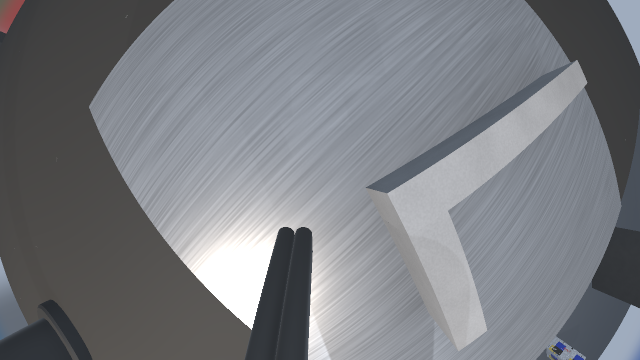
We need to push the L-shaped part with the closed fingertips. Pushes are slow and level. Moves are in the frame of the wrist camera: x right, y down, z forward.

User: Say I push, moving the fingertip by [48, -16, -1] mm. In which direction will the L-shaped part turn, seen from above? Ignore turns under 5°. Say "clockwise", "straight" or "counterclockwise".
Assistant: straight

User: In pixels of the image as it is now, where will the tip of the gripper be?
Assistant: [420, 197]
